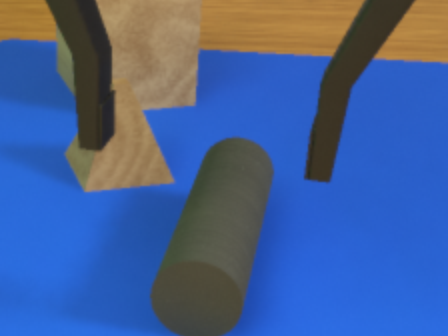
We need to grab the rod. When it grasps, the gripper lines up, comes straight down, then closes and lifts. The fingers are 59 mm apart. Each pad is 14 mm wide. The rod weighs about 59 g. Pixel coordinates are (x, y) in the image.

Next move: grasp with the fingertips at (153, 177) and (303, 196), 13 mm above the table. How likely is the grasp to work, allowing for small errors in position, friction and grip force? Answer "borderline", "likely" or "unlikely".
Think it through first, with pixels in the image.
Way in: clear.
The fingers overlap it by 16 mm from their tips.
Width at the pads: 28 mm
Once gripped, the pads press on it head-on.
Weight: about 59 g
Center of mass: (219, 228), 36 mm horizontally from the middle of where it's gripped
The pads can hold that.
Answer: likely
